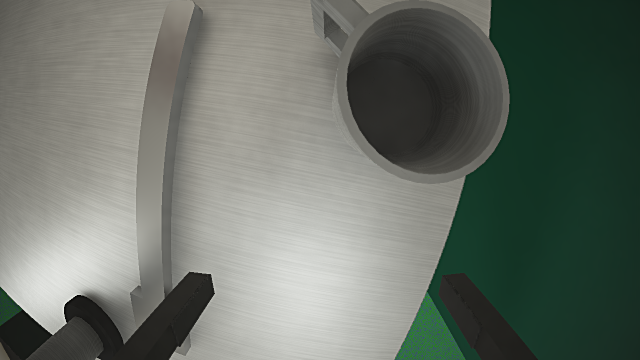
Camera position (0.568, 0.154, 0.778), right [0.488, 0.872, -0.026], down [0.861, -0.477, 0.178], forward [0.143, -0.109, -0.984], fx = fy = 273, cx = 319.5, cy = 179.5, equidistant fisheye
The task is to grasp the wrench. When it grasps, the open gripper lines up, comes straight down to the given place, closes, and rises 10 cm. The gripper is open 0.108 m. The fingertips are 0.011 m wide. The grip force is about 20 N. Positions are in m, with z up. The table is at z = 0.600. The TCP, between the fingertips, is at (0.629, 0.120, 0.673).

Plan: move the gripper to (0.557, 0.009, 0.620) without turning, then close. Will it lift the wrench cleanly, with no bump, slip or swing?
No.

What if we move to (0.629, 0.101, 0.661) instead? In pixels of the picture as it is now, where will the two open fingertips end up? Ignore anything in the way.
(196, 283) and (399, 290)

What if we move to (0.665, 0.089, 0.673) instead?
(212, 349) and (406, 355)

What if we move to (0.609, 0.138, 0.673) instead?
(216, 235) and (460, 234)

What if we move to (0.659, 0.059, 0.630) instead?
(198, 312) and (348, 323)

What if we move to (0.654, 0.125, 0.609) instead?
(272, 262) and (424, 260)

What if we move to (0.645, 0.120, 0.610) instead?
(260, 255) and (414, 255)

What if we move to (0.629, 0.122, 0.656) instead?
(227, 266) and (431, 267)
